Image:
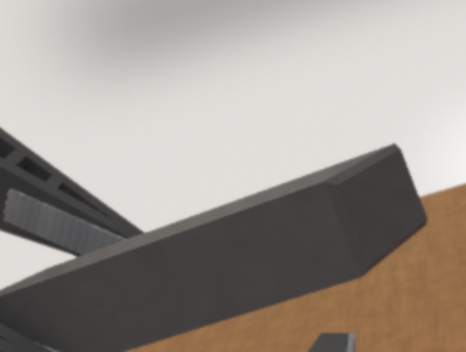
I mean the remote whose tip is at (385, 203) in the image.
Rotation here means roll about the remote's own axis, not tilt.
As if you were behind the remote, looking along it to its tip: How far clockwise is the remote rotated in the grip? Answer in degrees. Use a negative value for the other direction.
-16
